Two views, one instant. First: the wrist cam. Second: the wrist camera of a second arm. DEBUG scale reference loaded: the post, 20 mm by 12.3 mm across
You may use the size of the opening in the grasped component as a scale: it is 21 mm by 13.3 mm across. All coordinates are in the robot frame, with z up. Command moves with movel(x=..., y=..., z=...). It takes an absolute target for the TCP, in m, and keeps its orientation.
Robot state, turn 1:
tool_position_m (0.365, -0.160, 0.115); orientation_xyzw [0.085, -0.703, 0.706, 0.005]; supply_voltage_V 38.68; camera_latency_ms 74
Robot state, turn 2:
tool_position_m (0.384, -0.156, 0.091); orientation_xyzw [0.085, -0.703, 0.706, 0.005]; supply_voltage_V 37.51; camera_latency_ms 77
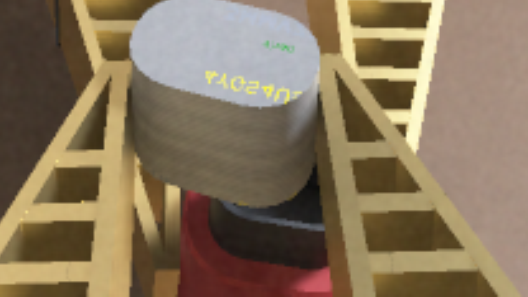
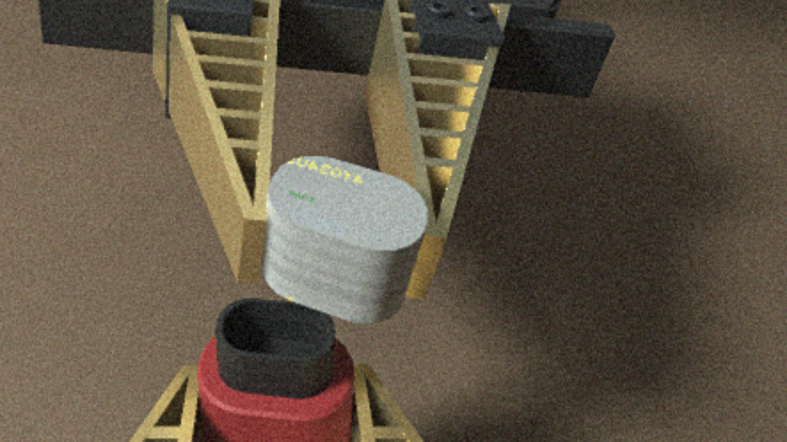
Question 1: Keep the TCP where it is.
movel(x=0.384, y=-0.156, z=0.091)
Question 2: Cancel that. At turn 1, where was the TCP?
(0.365, -0.160, 0.115)
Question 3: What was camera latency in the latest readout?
77 ms
